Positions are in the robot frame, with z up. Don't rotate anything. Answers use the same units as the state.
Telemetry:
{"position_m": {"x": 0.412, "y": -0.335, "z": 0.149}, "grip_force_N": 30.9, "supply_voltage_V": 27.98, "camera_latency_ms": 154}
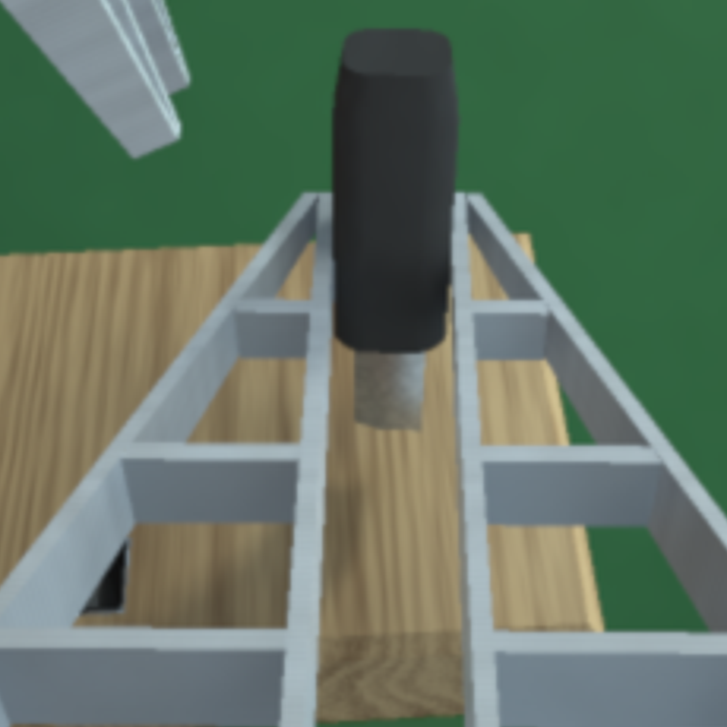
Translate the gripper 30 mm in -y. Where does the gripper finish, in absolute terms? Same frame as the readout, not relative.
{"x": 0.412, "y": -0.365, "z": 0.149}
